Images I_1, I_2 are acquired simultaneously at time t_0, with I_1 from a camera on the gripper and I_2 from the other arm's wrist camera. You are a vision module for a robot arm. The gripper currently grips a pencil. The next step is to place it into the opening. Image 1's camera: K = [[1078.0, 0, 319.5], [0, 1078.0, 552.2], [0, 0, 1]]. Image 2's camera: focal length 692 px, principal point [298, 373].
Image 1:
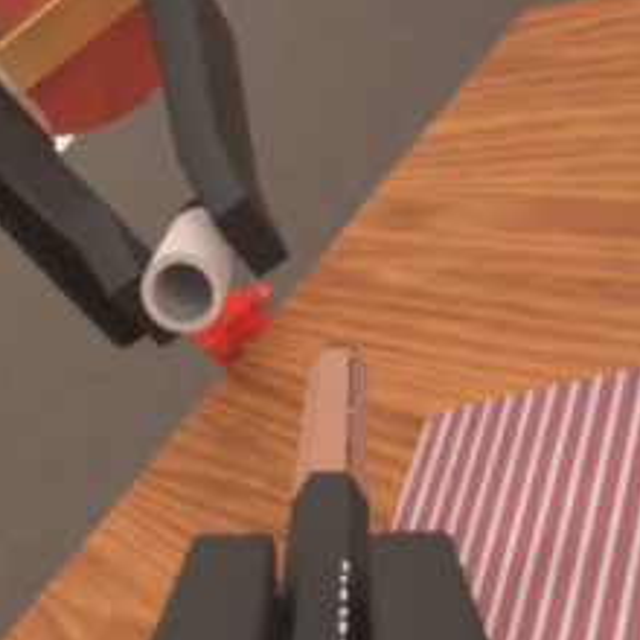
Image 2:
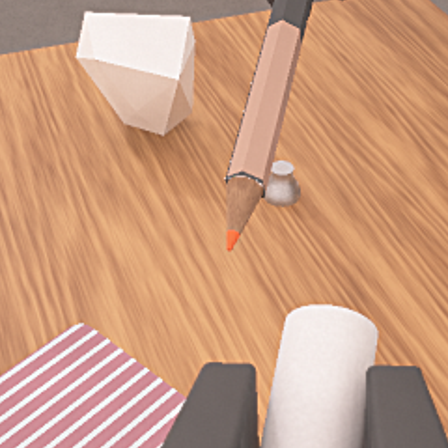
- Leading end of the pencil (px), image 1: [340, 337]
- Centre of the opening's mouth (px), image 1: [182, 293]
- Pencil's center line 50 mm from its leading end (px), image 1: [333, 450]
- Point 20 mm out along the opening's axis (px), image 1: [168, 324]
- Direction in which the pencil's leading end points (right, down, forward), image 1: [0.04, -0.49, 0.87]
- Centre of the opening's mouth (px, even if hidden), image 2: [331, 329]
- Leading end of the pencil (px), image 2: [229, 250]
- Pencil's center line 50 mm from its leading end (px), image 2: [272, 82]
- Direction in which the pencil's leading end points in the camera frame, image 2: [-0.18, 0.90, -0.39]
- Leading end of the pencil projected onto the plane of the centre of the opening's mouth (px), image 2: [202, 355]
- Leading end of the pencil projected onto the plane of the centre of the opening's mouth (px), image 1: [340, 295]
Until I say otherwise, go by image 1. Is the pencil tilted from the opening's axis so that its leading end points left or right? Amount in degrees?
Right, 1°
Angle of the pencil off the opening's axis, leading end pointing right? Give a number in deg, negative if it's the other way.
+1
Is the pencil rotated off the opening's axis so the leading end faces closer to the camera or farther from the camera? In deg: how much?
0°
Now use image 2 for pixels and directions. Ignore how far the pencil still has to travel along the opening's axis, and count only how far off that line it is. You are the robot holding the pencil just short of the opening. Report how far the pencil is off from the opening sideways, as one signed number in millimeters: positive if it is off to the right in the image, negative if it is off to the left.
-23 mm
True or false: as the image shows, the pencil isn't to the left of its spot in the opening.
False
